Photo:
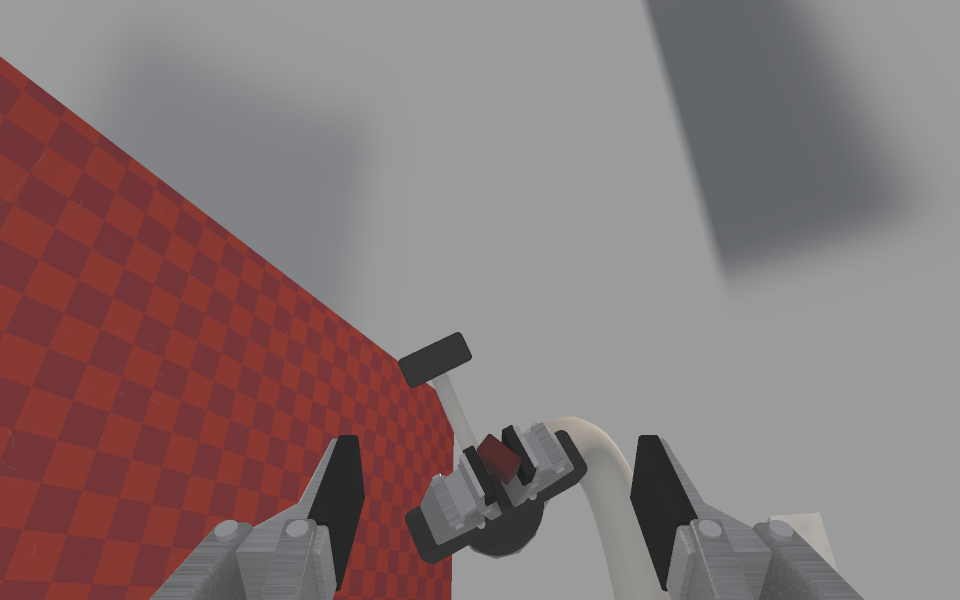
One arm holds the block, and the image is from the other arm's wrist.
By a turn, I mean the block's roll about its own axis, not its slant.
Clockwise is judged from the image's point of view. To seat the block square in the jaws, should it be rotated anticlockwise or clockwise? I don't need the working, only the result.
Clockwise
